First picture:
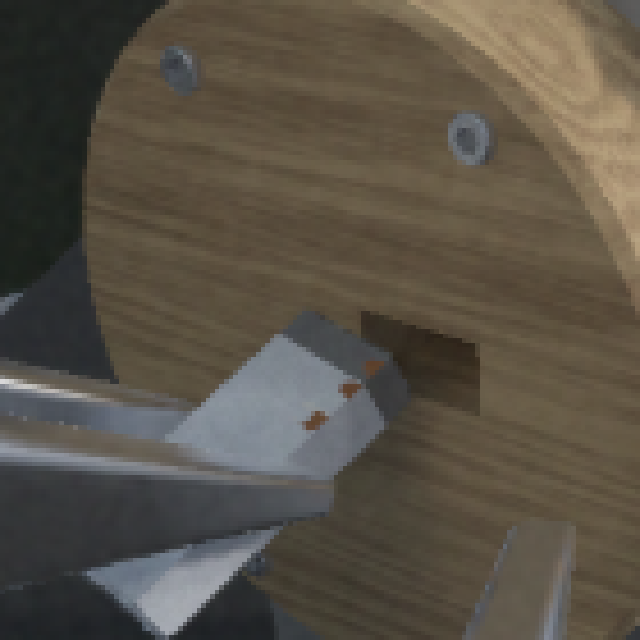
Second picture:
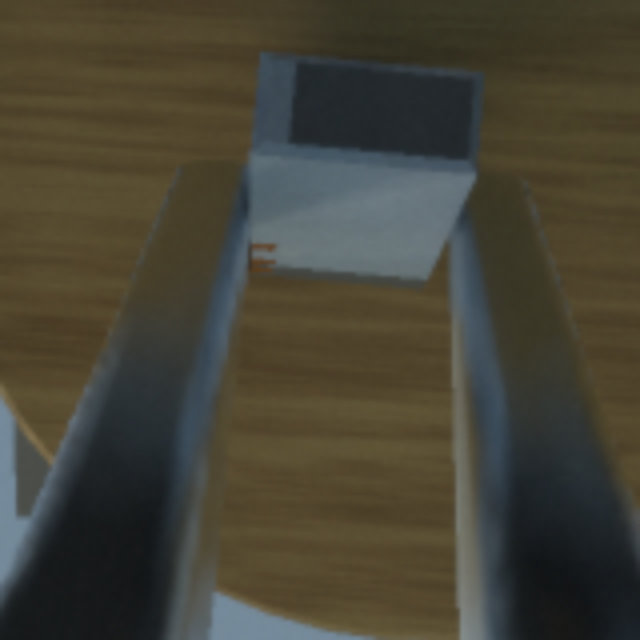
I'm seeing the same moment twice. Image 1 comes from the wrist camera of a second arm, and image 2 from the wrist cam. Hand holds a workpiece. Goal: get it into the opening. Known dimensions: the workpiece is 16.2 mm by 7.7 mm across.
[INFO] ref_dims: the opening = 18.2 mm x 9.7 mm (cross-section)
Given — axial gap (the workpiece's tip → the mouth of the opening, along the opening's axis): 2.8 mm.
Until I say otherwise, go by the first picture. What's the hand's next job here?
Swing the workpiece's rear end 13° up in the image and 25° toward the camera, pivoting on its tip. Shift the workpiece 4.6 mm down in the image and 4.8 mm toward the camera. Then guide it straight in.
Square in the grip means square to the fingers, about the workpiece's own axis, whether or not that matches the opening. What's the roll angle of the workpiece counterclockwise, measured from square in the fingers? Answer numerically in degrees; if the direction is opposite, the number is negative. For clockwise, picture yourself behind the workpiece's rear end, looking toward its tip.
-3
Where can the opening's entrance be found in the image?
(420, 362)
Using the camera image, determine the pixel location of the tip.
(363, 350)
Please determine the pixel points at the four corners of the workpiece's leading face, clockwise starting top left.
(316, 311), (393, 355), (411, 389), (335, 345)
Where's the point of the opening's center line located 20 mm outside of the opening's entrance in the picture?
(312, 425)
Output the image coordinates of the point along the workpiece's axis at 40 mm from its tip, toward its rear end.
(125, 575)
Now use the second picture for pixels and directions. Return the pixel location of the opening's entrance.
(278, 224)
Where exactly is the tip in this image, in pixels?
(339, 244)
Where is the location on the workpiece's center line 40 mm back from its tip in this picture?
(366, 122)
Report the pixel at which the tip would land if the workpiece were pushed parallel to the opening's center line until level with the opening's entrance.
(345, 238)
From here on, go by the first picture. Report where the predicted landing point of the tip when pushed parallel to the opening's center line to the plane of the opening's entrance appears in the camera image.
(378, 342)
